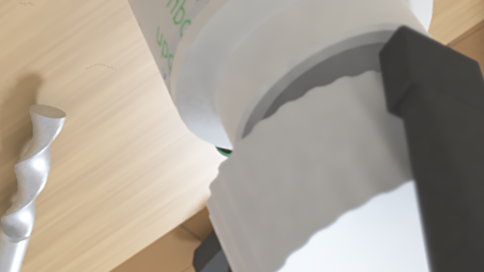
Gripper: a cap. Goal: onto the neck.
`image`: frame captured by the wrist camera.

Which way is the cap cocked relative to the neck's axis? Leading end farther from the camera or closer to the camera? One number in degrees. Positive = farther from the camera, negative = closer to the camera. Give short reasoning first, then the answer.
Leading end at (327, 160)
20 mm back along its center line: (382, 256)
If it were straight, that would be at (382, 256)
The difference has a component of 0.0 px closer to the camera
At about 2.31 px/mm, that's 0.0 / 2.31 = 0.0 mm
Its back end leans asin(0.0 / 20) = 0° that way
So: 0
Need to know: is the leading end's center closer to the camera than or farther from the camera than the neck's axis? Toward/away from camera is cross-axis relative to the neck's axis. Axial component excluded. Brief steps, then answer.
Leading end at (327, 160), neck at (342, 110)
Gap along the axis ≈ 4.5 mm
Pushed straight on, it lands at (316, 141)
Its miss has a component of 13.5 px farther from the camera
Scale that way ≈ 2.86 px/mm
Offset = 13.5 / 2.86 = 4.7 mm
So: farther
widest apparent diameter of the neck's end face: 220 px
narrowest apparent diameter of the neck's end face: 113 px
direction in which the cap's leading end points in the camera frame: [-0.42, -0.67, 0.61]
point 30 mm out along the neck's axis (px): (430, 254)
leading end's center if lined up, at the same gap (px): (354, 129)
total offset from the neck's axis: 8.3 mm
